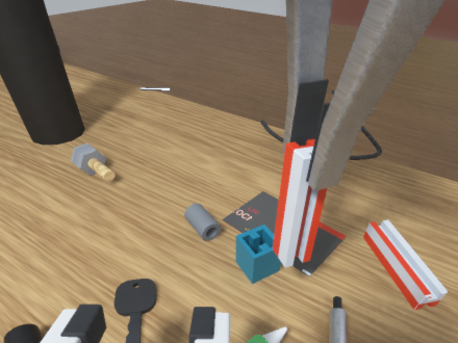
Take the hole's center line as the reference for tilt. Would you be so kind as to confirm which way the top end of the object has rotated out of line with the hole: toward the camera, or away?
Away
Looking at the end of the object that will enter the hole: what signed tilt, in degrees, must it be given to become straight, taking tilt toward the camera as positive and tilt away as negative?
-4.4°
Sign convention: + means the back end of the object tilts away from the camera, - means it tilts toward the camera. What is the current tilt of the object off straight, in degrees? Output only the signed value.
+4.4
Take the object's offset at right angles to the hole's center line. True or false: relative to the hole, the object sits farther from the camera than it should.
False
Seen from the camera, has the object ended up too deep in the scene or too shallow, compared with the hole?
Too shallow
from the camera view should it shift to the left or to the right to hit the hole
to the left
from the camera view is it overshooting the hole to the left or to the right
to the right
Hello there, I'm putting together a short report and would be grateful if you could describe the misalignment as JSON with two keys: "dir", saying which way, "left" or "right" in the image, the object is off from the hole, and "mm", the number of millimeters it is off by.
{"dir": "right", "mm": 20}
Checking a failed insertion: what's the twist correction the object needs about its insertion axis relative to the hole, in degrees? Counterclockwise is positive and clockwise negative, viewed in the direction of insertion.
9.1°
